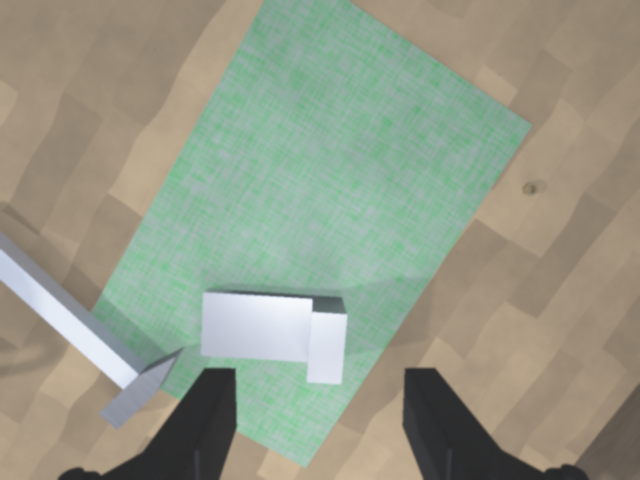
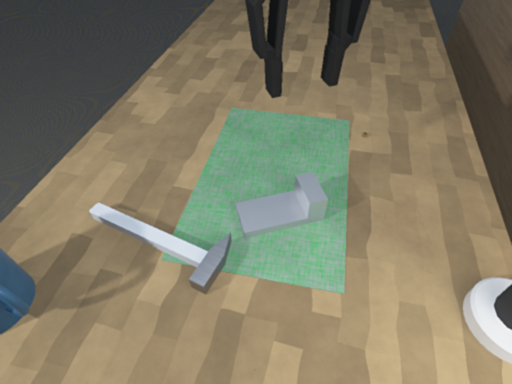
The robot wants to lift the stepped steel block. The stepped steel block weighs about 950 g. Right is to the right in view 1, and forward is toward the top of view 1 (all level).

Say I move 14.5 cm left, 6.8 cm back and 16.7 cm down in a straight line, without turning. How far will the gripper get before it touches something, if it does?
About 21.8 cm
